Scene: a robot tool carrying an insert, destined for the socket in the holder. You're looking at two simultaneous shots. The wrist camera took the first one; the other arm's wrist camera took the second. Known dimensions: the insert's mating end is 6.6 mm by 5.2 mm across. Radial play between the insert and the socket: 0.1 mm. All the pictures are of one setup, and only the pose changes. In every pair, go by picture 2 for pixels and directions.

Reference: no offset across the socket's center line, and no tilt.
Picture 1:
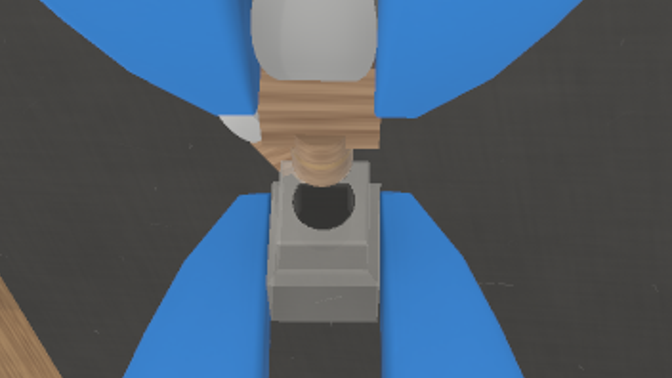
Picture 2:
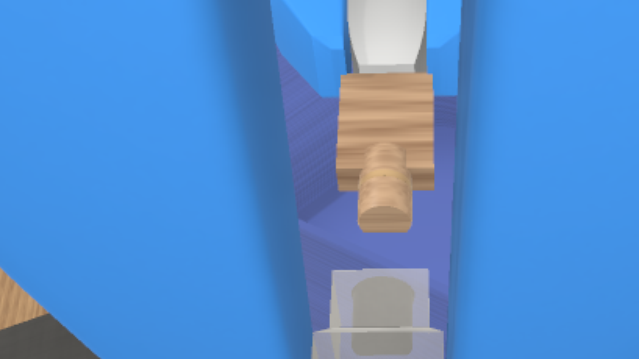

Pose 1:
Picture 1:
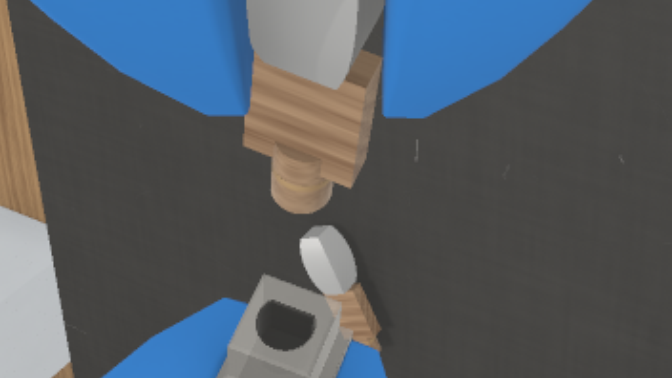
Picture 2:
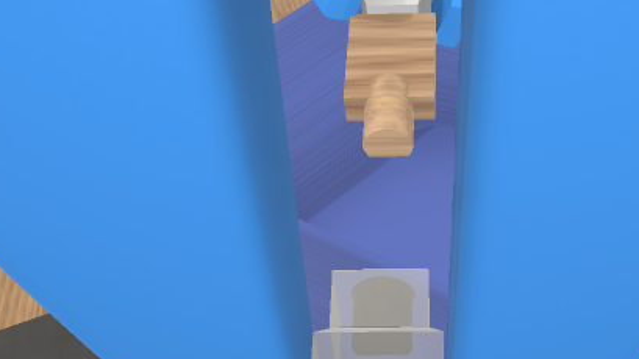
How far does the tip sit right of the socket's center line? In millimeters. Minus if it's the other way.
0
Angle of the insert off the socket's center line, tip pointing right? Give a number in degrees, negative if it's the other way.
-1
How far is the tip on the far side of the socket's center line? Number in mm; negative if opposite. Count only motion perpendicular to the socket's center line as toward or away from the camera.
+3
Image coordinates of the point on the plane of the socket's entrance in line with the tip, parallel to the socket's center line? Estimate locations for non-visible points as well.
[384, 308]
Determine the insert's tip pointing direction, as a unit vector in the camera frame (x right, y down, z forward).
[-0.01, 0.87, -0.50]

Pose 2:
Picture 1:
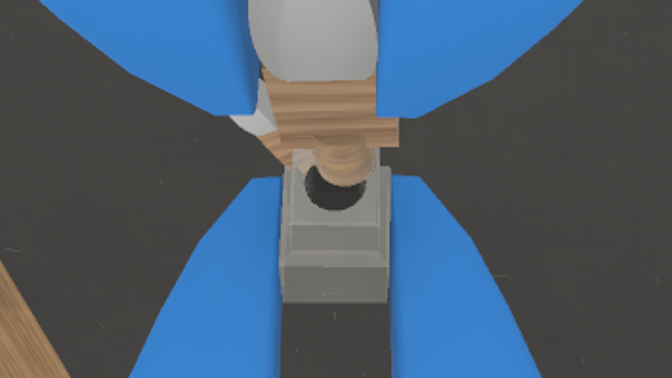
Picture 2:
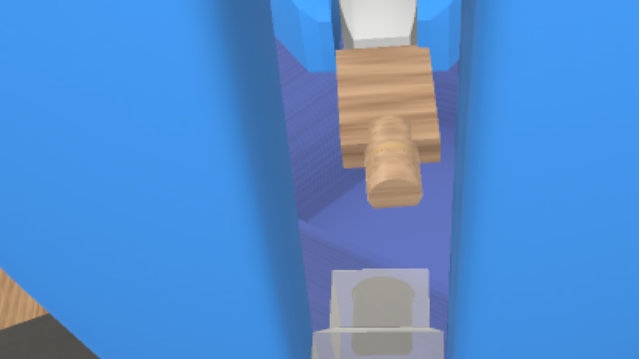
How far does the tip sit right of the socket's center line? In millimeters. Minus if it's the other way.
+1
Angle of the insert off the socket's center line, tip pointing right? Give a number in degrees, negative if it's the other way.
+5
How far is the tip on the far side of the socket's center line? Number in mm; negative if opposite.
-3
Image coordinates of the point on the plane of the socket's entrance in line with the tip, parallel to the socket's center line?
[393, 280]
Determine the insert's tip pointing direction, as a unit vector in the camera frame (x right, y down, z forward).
[0.09, 0.87, -0.49]

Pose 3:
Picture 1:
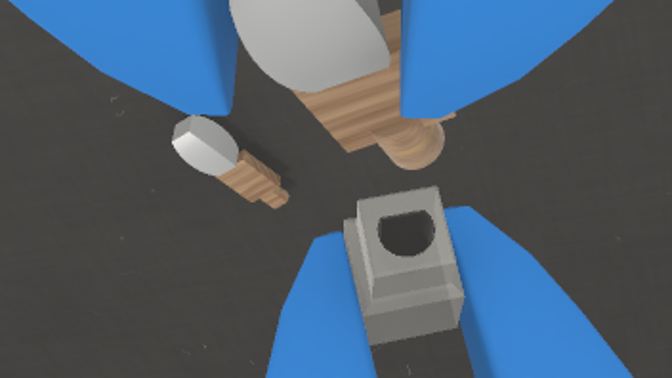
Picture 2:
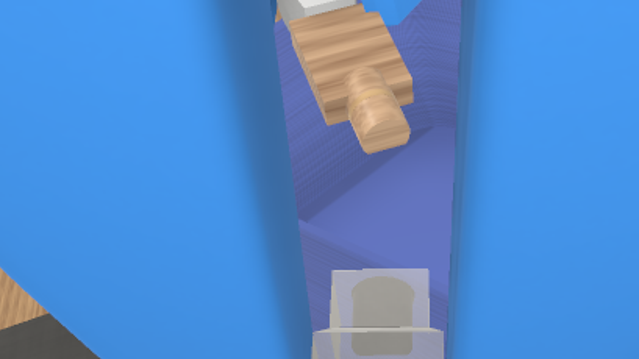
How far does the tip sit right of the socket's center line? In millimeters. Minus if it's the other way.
0
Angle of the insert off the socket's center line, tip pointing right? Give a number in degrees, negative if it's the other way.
+20
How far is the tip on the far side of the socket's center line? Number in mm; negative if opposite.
0
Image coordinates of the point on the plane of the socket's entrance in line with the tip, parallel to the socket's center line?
[383, 295]
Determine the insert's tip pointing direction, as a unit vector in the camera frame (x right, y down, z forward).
[0.34, 0.81, -0.47]
